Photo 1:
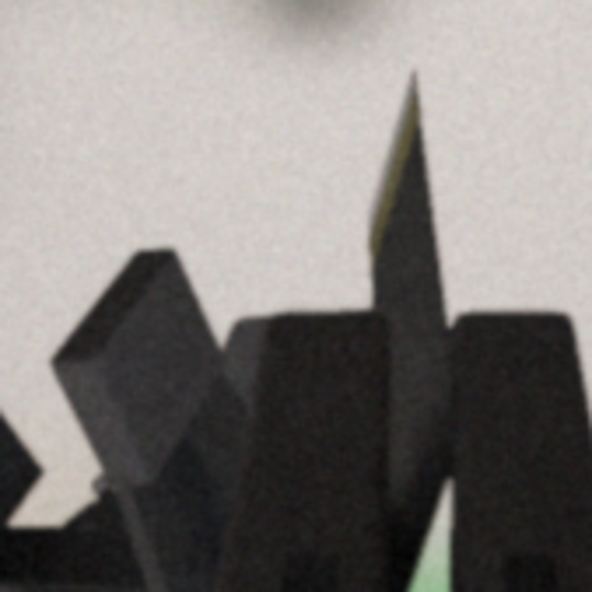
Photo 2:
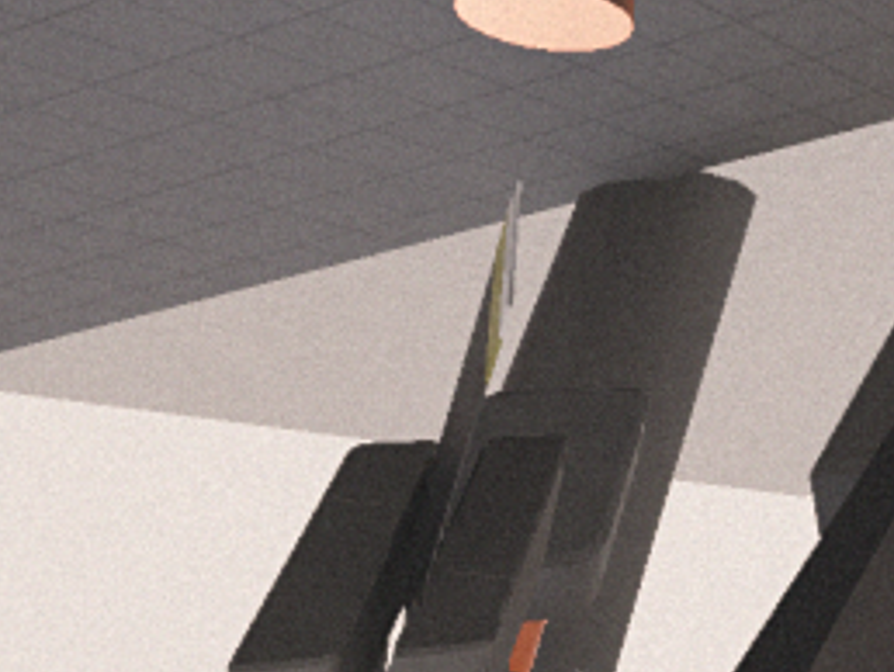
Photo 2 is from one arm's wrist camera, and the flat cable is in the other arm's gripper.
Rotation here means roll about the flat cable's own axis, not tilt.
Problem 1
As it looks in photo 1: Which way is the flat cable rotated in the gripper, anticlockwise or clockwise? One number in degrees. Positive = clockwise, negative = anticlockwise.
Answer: 16

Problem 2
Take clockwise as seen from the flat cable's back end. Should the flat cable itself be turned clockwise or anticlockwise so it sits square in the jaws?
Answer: Anticlockwise

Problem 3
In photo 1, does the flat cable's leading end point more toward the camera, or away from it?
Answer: Away

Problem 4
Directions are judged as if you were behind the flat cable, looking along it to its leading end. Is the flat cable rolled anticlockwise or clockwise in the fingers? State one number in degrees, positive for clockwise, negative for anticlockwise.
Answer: 16
